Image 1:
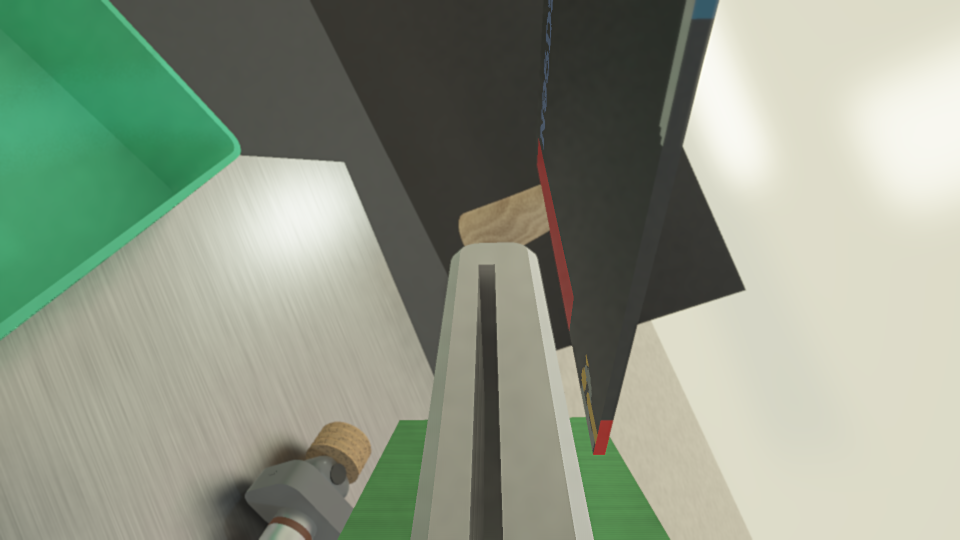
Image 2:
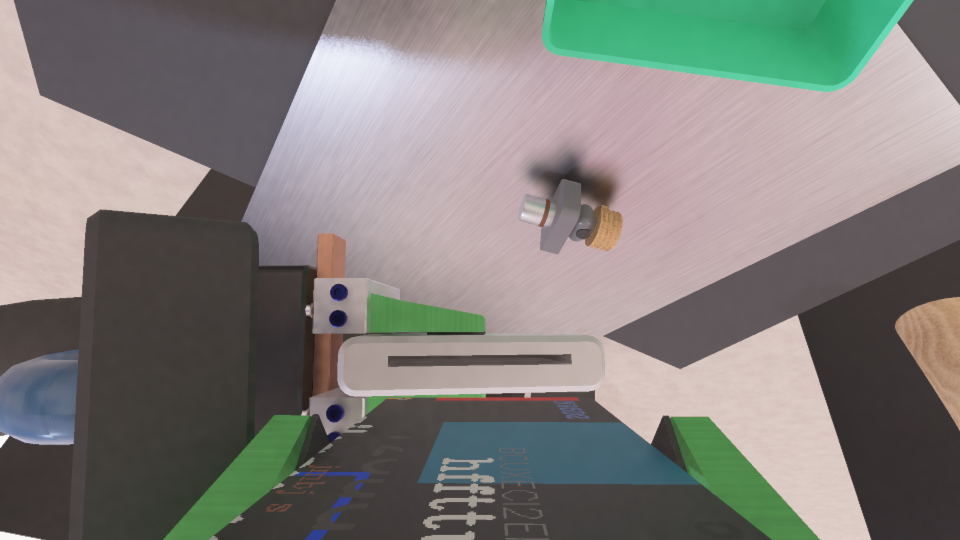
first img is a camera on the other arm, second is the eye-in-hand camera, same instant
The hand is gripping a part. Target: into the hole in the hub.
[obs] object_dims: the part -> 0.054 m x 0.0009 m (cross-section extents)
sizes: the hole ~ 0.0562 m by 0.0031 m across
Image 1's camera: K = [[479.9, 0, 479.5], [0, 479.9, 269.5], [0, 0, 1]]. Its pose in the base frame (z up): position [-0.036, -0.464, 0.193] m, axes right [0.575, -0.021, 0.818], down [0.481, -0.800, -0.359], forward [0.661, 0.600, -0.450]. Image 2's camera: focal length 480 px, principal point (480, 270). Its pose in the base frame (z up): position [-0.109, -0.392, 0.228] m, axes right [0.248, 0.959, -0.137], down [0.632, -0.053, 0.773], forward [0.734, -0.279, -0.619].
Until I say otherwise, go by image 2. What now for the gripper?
Tilt the part's rear end 10 degrees right, pivoting on its tip. Shift the part 9.0 mm toward the top of the picture. Then guide it straight in.
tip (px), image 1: (557, 250)
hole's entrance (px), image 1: (486, 357)
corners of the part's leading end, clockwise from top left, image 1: (535, 159), (541, 159), (601, 440), (589, 440)
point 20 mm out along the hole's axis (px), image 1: (481, 224)
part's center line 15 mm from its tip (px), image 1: (568, 130)
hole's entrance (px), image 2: (482, 360)
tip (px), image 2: (489, 399)
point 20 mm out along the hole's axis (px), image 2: (494, 365)
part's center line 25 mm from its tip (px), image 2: (489, 418)
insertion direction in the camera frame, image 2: [-0.15, 0.12, 0.98]
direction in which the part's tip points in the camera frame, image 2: [0.02, 0.10, 1.00]
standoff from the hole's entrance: 16.6 mm
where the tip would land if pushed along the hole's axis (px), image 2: (480, 390)
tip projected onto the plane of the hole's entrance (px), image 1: (552, 359)
